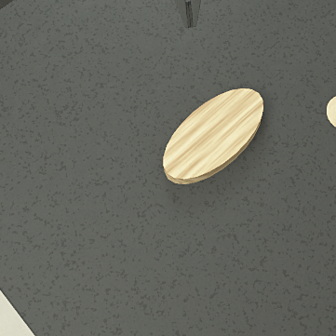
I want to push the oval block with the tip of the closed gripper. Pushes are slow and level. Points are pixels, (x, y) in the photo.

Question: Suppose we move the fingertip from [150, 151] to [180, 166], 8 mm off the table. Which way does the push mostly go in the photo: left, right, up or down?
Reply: right

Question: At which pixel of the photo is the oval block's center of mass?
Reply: [214, 135]

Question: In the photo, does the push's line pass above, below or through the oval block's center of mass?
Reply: Below it

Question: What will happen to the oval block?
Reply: It slides, and turns counterclockwise by about 15° (seen from above).
